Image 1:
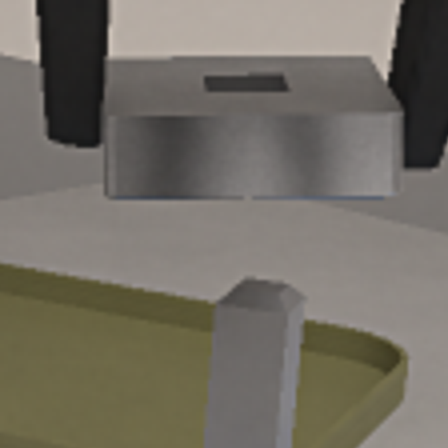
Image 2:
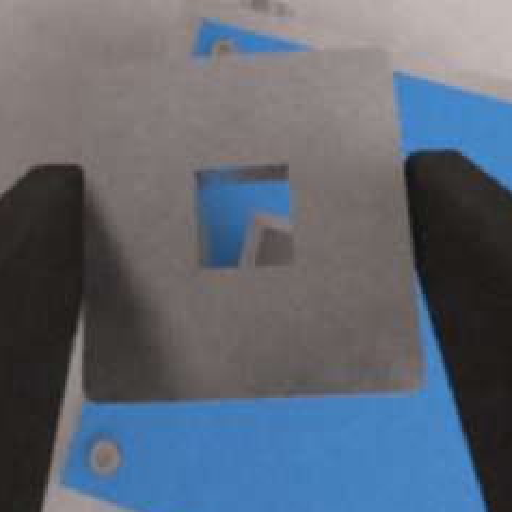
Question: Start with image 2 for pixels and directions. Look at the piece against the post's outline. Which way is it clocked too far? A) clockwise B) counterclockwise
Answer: B

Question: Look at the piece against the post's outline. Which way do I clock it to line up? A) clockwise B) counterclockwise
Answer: A

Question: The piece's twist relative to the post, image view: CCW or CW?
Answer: CCW

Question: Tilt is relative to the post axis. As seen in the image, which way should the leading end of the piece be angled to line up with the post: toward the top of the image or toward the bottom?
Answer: bottom

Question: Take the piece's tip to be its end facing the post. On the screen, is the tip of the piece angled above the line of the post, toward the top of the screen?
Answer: Yes

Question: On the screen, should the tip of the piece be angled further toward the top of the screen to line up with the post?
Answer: No

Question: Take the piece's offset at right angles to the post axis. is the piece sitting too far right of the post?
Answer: no

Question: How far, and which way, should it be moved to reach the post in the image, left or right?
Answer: 3 mm right

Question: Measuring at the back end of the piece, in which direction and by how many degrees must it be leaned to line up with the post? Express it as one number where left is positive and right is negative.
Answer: -5°

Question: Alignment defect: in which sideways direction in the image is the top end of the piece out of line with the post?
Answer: Left
